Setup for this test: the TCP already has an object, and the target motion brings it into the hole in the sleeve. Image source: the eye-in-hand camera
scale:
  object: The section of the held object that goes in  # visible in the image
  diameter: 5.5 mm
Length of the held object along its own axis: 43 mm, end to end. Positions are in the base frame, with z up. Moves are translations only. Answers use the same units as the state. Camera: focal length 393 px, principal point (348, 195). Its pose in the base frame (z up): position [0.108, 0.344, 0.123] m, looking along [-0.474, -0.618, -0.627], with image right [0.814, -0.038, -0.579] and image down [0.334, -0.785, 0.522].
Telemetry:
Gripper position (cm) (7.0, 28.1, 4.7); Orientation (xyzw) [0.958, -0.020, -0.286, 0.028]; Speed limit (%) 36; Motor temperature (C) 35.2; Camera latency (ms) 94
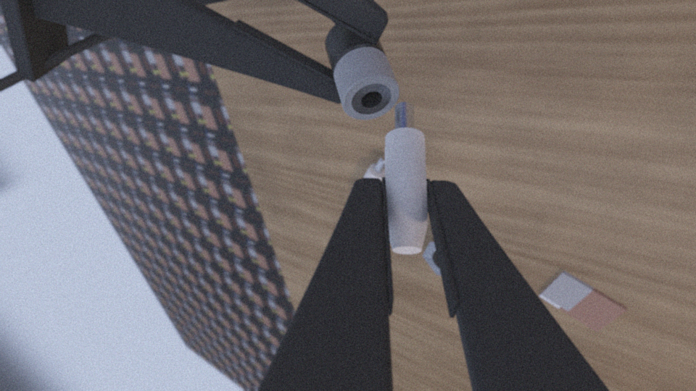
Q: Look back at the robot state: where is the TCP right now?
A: (7.0, 28.1, 4.7)
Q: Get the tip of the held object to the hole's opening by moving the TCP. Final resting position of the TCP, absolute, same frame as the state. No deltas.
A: (6.3, 28.4, 5.4)
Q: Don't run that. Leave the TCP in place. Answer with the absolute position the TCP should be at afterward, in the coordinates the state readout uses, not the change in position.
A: (7.0, 28.1, 4.7)
